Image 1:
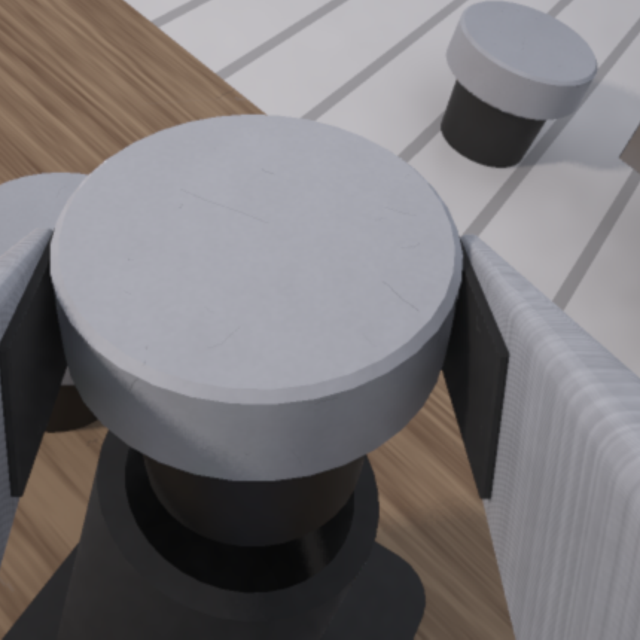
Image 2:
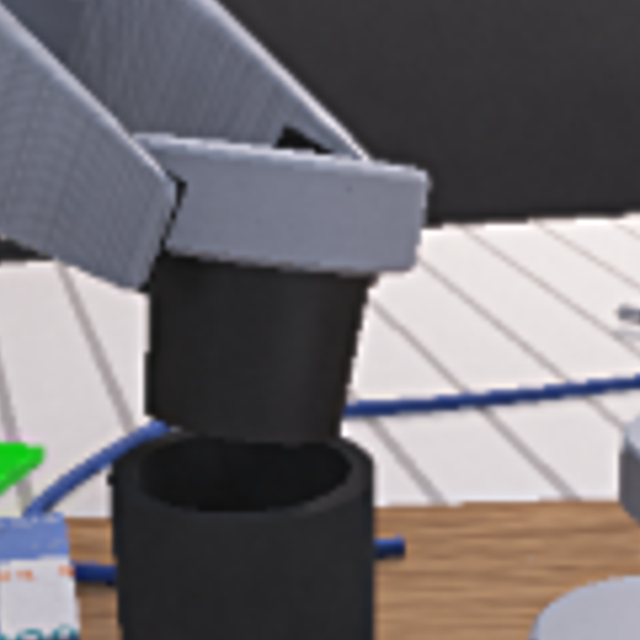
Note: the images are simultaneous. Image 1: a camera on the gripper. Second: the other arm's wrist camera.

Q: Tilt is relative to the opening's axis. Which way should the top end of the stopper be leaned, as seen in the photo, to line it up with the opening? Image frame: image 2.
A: Left
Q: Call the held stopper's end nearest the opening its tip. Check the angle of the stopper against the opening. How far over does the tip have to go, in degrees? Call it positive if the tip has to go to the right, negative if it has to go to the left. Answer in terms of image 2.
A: +9°
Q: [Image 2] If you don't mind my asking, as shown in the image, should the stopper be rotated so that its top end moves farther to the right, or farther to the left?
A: Its top end should move 9° farther to the left.
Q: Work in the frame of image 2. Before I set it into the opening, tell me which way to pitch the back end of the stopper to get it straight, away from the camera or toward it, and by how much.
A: Toward the camera by 9°
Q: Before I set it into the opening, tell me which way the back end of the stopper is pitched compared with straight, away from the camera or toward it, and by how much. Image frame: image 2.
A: Away from the camera by 9°
